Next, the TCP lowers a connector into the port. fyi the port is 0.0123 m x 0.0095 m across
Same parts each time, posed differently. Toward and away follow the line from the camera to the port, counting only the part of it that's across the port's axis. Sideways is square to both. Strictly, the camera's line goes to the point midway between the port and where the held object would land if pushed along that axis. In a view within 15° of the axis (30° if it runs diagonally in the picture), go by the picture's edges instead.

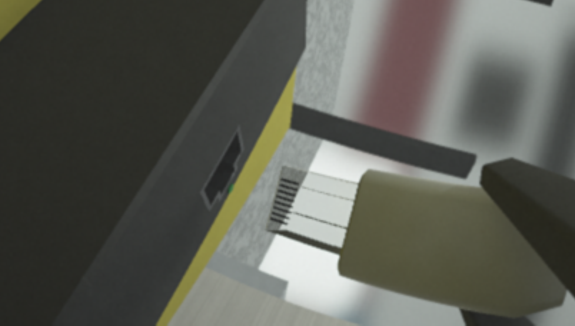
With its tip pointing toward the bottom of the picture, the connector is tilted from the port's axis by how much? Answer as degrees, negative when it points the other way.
2
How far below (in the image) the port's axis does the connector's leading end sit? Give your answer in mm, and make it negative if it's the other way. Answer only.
1
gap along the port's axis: 11 mm

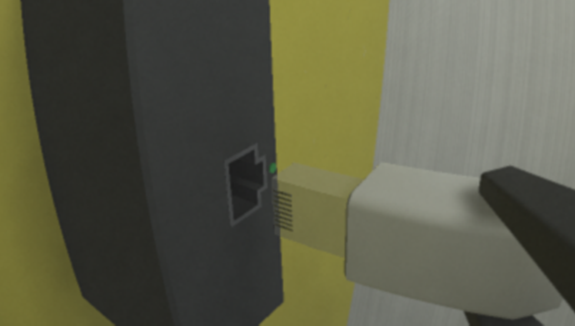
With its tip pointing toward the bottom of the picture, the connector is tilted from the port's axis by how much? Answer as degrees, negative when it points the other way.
0
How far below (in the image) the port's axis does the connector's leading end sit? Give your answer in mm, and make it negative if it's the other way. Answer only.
0
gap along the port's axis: 9 mm

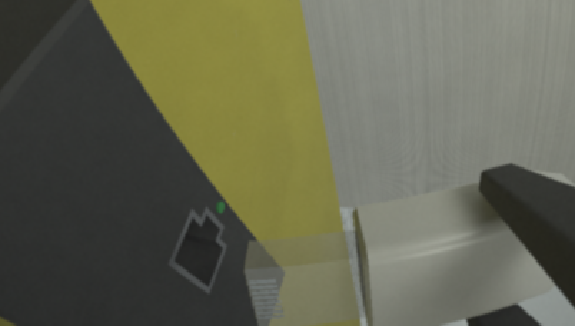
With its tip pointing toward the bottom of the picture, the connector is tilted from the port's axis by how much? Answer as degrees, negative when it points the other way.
16
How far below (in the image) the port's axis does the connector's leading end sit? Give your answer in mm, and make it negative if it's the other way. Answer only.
3
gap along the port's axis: 10 mm

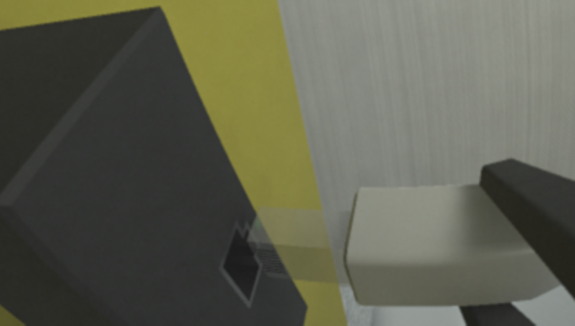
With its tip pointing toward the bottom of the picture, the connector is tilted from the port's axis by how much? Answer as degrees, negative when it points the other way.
-3
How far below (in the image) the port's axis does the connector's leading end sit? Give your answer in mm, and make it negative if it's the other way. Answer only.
-4
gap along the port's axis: 3 mm
